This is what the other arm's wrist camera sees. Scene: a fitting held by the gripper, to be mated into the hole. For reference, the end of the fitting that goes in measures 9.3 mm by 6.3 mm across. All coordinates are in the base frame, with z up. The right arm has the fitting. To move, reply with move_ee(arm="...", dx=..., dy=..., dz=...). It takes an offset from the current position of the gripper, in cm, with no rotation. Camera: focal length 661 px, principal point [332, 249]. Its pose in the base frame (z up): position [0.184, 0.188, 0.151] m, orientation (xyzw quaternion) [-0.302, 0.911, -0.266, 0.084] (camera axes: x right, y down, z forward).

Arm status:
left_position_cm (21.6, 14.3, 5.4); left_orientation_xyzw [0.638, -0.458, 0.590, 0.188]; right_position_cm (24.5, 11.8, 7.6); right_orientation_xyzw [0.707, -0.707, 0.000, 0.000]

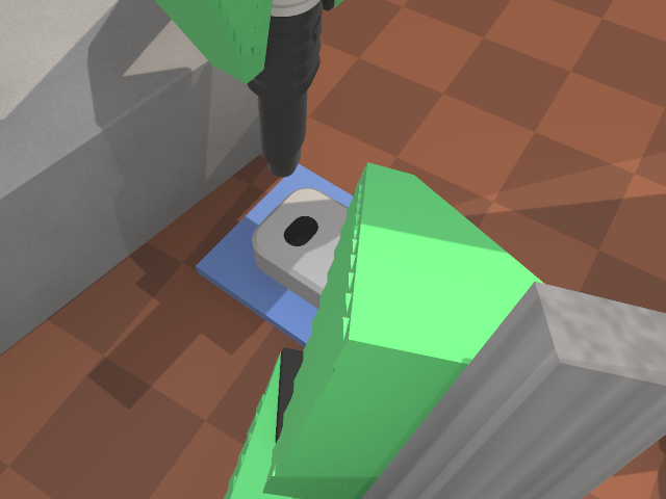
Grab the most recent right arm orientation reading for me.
[0.707, -0.707, 0.000, 0.000]

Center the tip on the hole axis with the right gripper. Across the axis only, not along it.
move_ee(arm="right", dx=-0.4, dy=0.0, dz=0.0)

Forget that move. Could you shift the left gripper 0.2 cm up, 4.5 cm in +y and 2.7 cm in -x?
move_ee(arm="left", dx=-2.7, dy=4.5, dz=0.2)
